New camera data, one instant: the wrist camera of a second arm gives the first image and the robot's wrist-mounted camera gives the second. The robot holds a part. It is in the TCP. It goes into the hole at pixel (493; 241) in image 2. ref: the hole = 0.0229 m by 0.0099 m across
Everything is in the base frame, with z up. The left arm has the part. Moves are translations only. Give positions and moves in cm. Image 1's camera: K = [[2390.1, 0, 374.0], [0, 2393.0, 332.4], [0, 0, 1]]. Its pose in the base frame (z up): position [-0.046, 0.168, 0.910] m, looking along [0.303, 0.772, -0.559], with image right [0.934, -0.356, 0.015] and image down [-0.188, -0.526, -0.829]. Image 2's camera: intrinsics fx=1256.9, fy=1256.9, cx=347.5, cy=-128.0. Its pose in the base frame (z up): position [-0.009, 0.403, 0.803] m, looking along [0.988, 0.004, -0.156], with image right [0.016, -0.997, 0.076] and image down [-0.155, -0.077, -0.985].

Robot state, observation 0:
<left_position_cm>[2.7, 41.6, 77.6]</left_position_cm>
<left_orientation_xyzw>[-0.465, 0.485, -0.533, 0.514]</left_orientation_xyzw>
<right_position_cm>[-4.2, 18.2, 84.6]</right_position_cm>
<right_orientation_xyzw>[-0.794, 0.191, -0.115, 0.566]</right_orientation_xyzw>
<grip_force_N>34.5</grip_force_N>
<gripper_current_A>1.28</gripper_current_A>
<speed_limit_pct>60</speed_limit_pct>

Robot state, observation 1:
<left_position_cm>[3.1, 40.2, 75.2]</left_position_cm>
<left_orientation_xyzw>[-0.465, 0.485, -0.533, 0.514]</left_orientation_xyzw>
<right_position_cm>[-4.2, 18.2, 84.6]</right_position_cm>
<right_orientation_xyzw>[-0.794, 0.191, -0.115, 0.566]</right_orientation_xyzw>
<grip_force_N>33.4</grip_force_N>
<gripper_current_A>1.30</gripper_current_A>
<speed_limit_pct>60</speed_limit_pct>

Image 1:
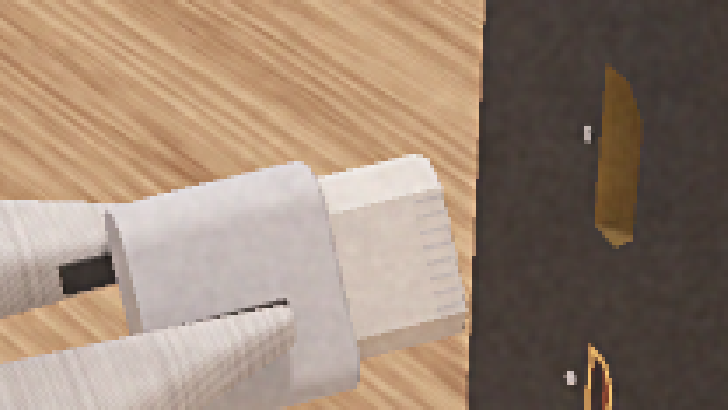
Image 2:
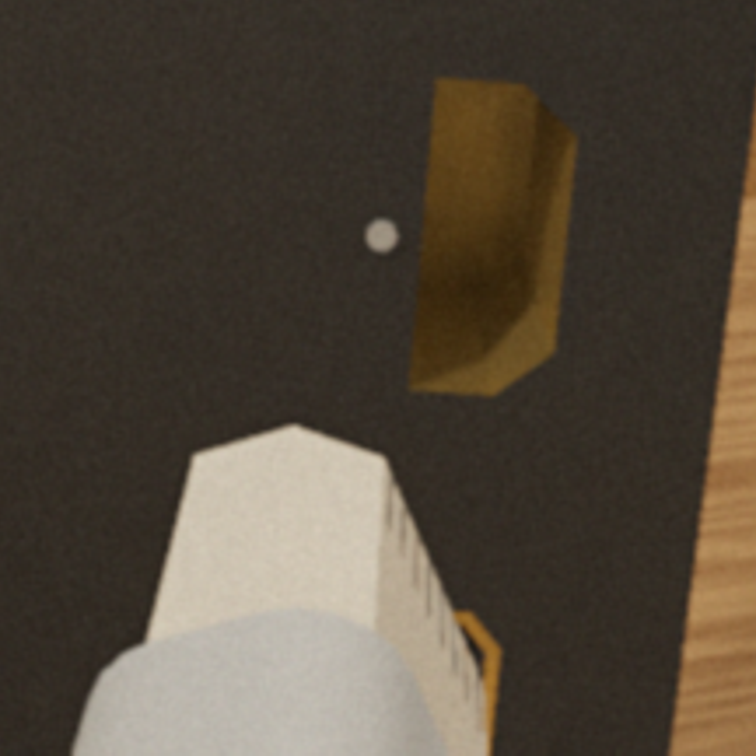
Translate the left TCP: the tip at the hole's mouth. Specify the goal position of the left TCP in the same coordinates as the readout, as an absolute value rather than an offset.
[5.0, 39.3, 76.5]

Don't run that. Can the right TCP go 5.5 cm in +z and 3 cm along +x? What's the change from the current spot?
[3.0, 0.0, 5.5]
